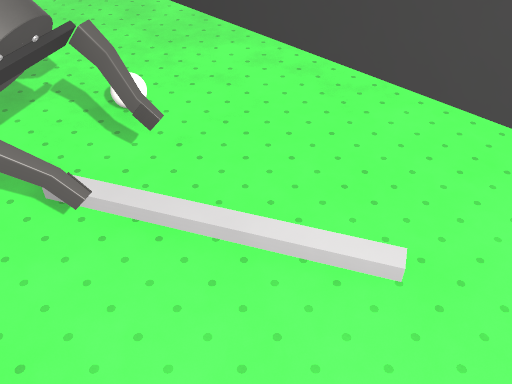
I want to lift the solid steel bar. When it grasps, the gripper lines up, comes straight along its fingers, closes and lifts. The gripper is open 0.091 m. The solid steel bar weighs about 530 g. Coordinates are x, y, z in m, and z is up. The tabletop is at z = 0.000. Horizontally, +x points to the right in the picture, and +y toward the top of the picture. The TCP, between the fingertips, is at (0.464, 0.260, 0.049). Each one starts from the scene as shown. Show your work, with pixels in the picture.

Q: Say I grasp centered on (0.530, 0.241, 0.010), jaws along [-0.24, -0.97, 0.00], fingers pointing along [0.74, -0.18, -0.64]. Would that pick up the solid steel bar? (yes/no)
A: Open fingertips: (198, 263) and (236, 181)
Their height above the table: 0.010 m
Way in: clear.
The fingers overlap it by 0.013 m from their tips.
Width at the pads: 0.019 m
Once gripped, the pads press on it about 5° from head-on.
Weight: about 530 g
Center of mass: (211, 221)
The pads can hold that.
Answer: yes

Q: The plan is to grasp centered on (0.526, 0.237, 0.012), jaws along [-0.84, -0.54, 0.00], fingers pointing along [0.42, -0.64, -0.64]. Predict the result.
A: Open fingertips: (153, 244) and (265, 198)
Their height above the table: 0.012 m
Way in: clear.
The fingers overlap it by 0.010 m from their tips.
They meet a corner or a slope.
That's too steep for friction to hold.
Answer: It slips out of the fingers as they lift.

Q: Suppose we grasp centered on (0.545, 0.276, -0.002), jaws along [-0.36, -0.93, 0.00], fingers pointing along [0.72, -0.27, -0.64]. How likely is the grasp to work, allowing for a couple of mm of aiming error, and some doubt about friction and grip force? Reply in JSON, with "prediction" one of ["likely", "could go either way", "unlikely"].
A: Open fingertips: (217, 237) and (260, 169)
Their height above the table: -0.002 m
Way in: a finger hits the solid steel bar at (177, 217).
Answer: {"prediction": "unlikely"}

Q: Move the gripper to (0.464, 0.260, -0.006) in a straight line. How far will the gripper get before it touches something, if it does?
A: Path of the gripper's tip: (124, 157) to (136, 216)
Height above the table: 0.049 m to -0.006 m
After 0.045 m, a finger hits the table at (158, 174).
Answer: About 0.045 m

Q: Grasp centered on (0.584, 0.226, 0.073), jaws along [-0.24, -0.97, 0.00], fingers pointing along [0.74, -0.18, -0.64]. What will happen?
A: Open fingertips: (286, 207) and (311, 123)
Their height above the table: 0.073 m
Way in: clear.
Between the pads: nothing. They close 0.071 m to the side of it.
Answer: The fingers miss it, and close on air.

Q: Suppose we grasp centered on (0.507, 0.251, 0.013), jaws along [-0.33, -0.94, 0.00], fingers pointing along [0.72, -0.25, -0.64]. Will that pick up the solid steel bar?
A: Open fingertips: (159, 247) and (212, 170)
Their height above the table: 0.013 m
Way in: clear.
The fingers overlap it by 0.008 m from their tips.
Width at the pads: 0.019 m
Once gripped, the pads press on it head-on.
Weight: about 530 g
Center of mass: (211, 221)
The pads can hold that.
Answer: Yes
